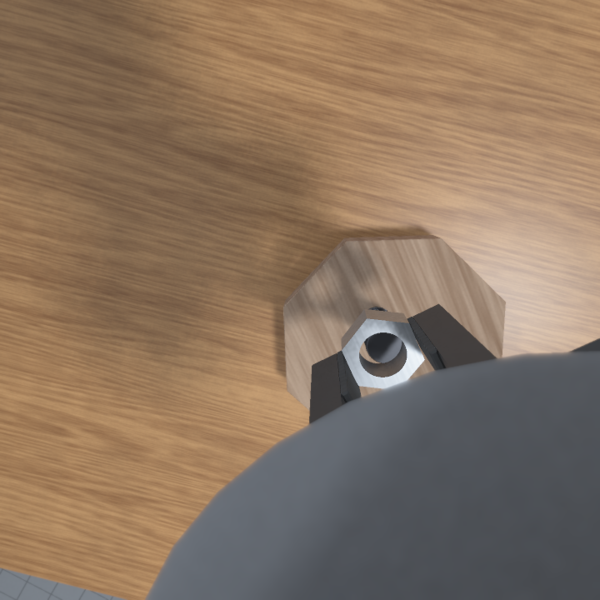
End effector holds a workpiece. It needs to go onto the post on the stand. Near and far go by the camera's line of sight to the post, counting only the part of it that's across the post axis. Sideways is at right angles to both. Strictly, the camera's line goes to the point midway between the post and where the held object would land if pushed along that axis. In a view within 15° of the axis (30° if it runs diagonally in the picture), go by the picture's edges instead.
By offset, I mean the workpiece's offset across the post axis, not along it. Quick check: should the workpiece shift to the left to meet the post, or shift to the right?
It should shift to the right.

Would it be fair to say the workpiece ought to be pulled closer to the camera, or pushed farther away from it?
pushed

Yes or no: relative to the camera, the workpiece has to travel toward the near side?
No

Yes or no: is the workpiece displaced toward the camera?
Yes
